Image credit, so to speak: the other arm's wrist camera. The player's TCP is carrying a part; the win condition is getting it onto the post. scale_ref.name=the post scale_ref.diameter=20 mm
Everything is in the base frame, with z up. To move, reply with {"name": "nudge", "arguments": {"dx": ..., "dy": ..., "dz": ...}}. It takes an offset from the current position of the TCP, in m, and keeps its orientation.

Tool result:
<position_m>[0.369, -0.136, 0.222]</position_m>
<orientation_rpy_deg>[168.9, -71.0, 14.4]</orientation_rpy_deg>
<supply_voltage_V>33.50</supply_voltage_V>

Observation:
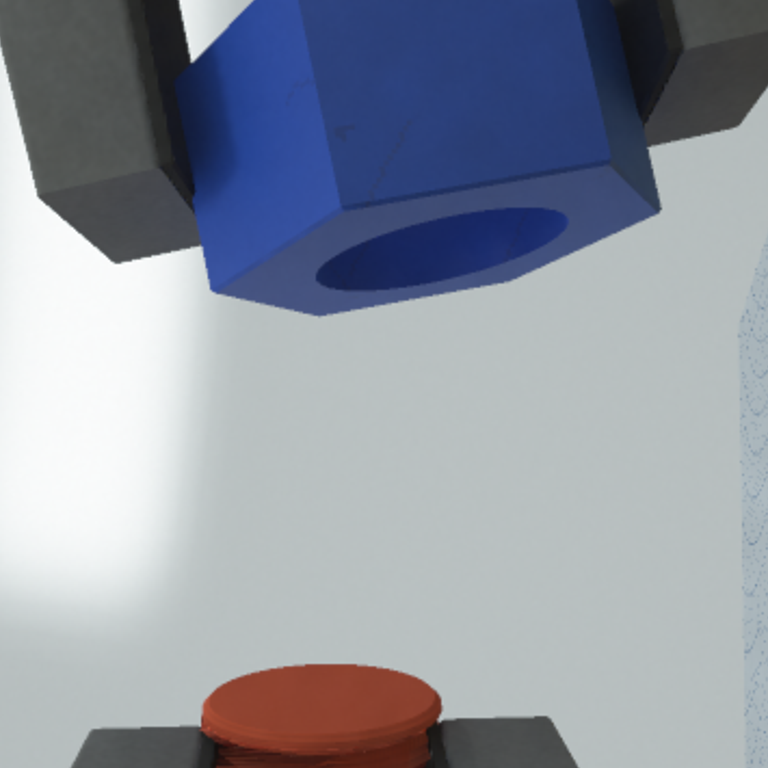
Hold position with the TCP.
{"name": "nudge", "arguments": {"dx": 0.000, "dy": 0.000, "dz": 0.000}}
